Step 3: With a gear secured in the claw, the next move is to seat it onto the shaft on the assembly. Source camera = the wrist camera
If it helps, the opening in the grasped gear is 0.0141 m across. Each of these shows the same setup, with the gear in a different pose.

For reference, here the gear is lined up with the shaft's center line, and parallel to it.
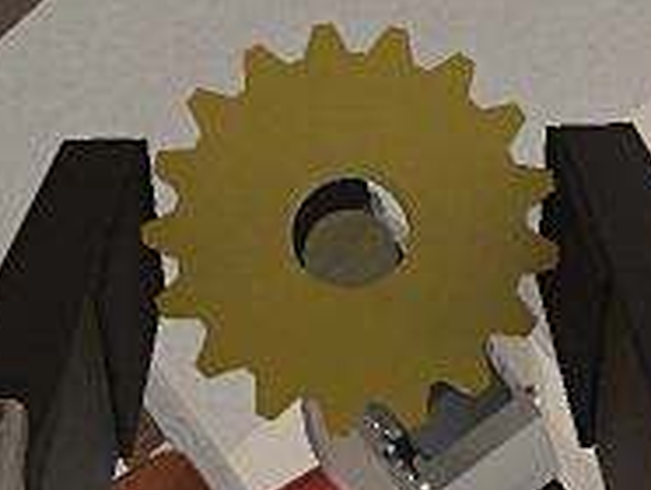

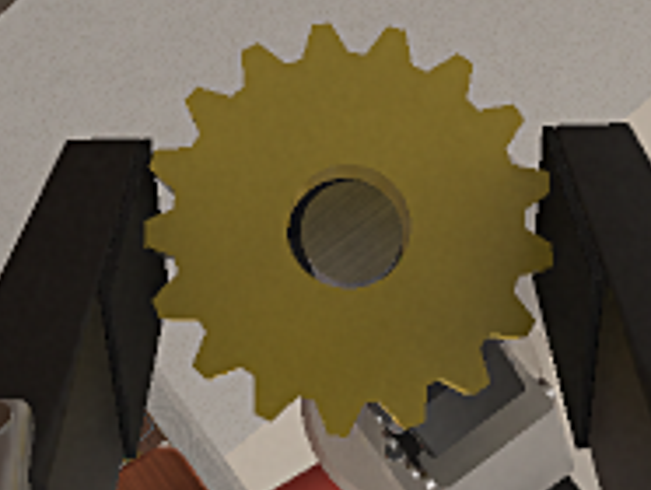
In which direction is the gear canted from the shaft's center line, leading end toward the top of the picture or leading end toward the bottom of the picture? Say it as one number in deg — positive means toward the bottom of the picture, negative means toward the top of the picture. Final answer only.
0
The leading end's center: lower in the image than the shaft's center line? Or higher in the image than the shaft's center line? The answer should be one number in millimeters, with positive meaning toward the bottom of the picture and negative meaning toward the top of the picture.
+1.9
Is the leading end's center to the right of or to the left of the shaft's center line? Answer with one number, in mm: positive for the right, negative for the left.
-0.8
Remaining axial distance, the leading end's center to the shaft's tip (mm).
Hard to tell from nearly end-on: roughly 6 to 23 mm. A side view would settle it.

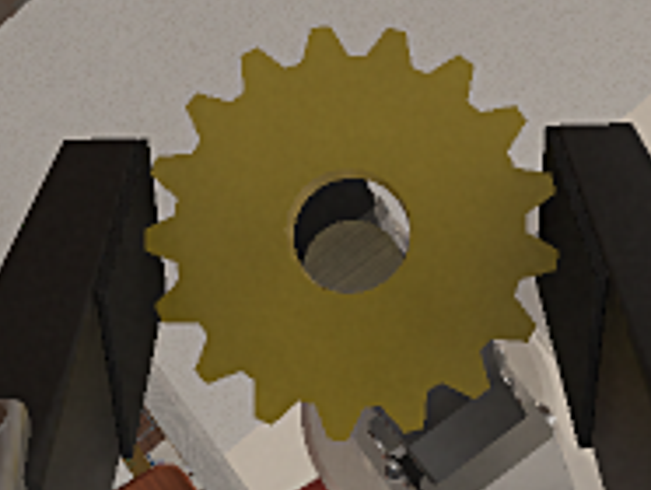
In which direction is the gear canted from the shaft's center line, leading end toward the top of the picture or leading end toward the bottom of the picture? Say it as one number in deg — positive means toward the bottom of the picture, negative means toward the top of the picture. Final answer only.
-3
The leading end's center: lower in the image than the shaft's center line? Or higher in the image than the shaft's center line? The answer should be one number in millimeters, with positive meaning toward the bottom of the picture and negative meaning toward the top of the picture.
-3.2
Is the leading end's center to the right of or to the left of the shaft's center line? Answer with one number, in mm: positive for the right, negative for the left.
-0.3
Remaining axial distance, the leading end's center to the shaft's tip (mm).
Hard to tell from nearly end-on: roughly 7 to 24 mm. A side view would settle it.

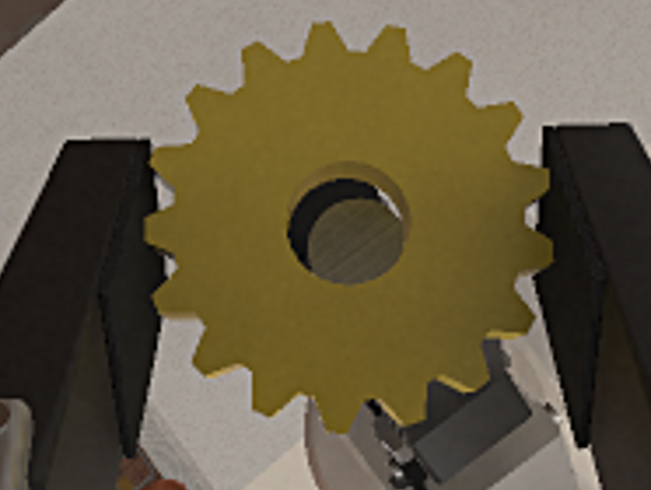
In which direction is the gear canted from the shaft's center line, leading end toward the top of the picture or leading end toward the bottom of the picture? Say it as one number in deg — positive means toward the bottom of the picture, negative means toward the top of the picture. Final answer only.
0
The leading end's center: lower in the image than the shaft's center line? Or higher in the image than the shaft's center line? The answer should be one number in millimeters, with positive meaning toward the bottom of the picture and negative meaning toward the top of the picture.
+0.1
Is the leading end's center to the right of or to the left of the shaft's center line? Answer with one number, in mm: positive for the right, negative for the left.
-1.7
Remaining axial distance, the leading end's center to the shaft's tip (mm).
Hard to tell from nearly end-on: roughly 7 to 24 mm. A side view would settle it.

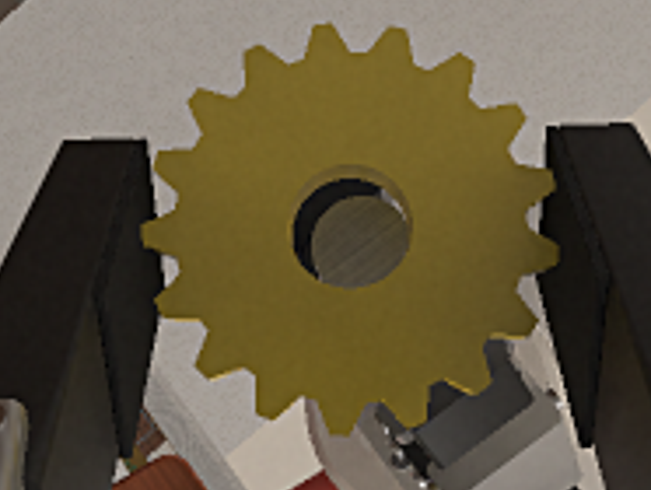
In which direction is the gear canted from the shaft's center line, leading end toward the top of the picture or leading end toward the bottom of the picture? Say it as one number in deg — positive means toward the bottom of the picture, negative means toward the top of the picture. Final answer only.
0
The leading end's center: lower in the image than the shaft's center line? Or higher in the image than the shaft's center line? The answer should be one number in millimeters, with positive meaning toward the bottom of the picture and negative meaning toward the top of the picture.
-0.2
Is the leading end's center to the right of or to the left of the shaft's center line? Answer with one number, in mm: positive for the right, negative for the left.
-1.6
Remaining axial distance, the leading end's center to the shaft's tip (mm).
Hard to tell from nearly end-on: roughly 6 to 23 mm. A side view would settle it.

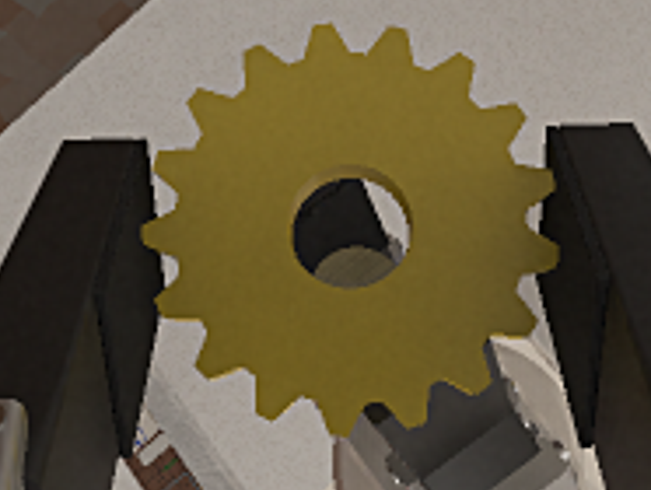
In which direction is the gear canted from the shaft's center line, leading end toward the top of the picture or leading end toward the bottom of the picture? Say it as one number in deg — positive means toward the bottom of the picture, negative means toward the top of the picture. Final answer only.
-3
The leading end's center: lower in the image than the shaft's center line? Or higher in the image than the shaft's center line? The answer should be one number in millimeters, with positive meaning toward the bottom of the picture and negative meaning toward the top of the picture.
-4.7
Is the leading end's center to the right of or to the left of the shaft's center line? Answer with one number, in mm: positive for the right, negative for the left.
+0.1
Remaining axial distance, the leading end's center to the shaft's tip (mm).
Hard to tell from nearly end-on: roughly 15 to 33 mm. A side view would settle it.

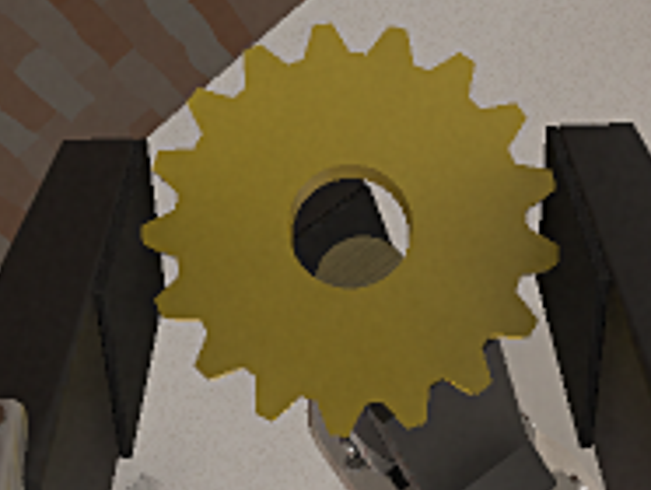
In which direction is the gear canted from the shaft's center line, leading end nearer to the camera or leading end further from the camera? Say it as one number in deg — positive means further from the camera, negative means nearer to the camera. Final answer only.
+12
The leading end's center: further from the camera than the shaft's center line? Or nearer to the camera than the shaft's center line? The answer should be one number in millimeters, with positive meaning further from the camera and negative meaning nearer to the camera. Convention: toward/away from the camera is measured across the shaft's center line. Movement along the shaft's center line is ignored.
-0.1
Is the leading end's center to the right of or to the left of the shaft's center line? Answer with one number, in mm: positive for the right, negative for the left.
-0.2
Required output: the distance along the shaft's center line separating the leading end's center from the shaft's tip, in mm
23.1

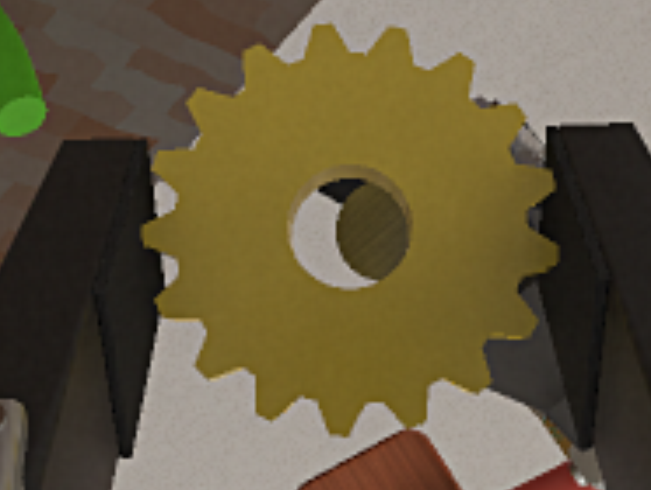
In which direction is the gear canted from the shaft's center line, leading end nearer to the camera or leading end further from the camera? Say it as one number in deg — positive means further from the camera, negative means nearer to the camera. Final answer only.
+20
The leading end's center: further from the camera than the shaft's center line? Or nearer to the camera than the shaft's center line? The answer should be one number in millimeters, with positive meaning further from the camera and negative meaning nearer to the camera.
-0.8
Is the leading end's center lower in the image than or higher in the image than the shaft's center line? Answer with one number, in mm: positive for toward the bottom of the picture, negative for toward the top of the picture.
+1.6
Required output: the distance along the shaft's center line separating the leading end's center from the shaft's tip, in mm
13.5
